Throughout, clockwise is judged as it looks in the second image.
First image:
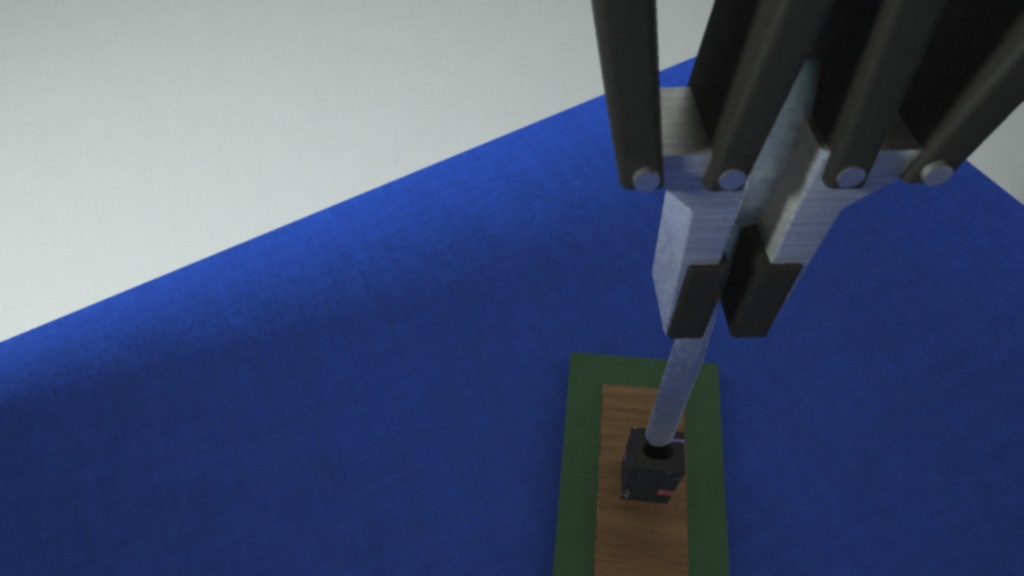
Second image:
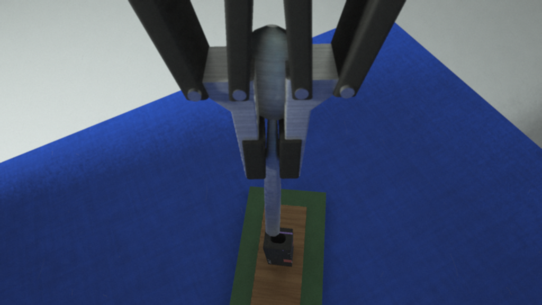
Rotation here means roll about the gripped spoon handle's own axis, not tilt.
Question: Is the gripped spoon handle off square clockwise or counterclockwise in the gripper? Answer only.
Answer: clockwise

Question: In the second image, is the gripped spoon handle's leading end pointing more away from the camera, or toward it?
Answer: away

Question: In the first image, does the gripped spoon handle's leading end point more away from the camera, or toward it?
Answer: away
